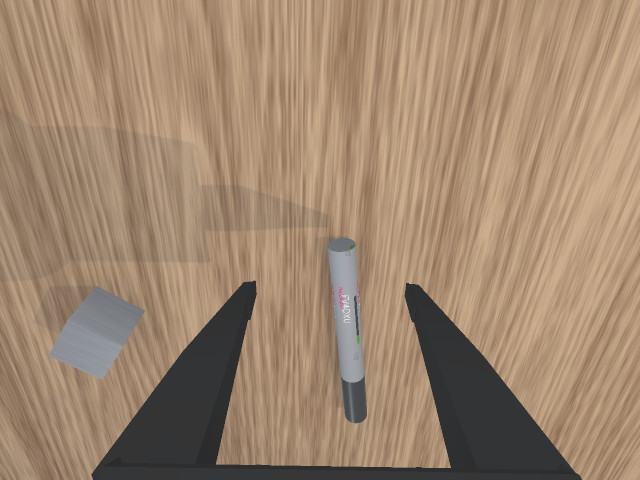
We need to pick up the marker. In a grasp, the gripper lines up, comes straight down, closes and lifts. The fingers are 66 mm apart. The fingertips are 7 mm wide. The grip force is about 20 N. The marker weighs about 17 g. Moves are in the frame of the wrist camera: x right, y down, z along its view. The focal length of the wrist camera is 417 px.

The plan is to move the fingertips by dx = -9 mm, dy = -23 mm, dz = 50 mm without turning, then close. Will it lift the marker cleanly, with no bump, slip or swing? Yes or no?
No

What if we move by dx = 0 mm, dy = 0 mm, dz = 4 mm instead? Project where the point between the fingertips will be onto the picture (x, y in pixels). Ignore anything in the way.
[330, 287]

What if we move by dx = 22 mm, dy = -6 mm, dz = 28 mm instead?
[371, 270]

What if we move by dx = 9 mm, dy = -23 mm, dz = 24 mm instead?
[346, 237]

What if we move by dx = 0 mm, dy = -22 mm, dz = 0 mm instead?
[330, 237]
